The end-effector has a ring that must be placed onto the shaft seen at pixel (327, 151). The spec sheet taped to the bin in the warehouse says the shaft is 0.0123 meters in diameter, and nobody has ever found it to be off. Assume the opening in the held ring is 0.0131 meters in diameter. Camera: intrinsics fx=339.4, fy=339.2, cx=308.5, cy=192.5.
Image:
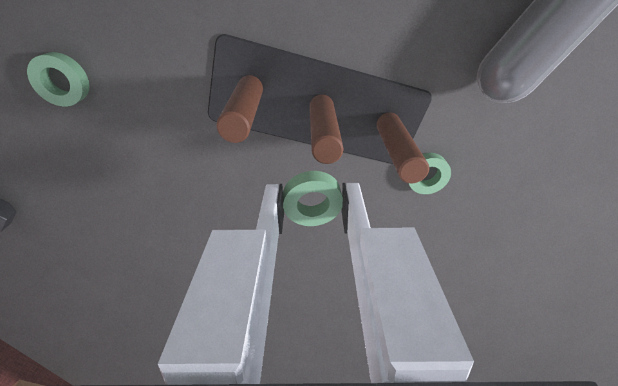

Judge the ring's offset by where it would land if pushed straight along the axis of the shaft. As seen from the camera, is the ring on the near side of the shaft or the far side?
far
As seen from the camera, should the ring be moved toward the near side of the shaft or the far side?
near
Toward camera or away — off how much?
18.2 mm away from the camera.
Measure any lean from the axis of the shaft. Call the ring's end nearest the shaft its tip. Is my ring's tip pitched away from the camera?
No.
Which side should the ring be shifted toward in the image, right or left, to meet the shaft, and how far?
Right, 7.7 mm
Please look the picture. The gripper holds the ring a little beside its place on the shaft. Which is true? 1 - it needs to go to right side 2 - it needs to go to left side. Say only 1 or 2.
1
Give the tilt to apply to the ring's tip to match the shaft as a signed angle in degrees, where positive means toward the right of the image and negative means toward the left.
+4°
